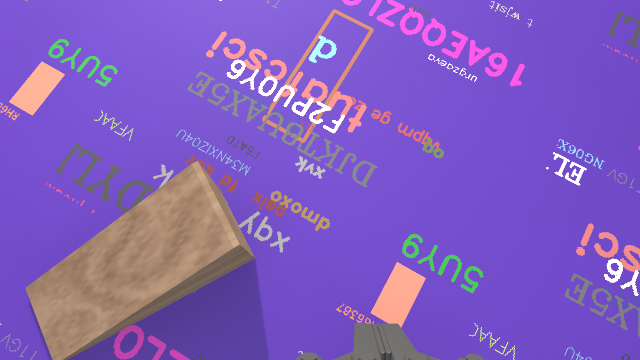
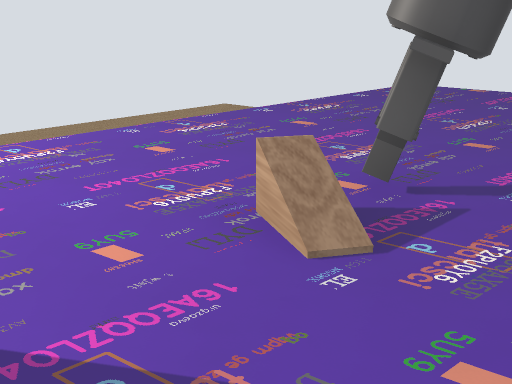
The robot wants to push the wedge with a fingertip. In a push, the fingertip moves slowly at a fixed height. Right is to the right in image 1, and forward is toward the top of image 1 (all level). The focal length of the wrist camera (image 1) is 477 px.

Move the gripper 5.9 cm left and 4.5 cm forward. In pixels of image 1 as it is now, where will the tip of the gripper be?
(204, 210)

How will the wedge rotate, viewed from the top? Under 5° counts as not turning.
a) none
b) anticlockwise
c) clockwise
b

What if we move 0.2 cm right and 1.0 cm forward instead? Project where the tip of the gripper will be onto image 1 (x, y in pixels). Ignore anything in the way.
(381, 315)

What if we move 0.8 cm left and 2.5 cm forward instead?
(351, 269)

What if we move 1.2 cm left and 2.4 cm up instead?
(343, 352)
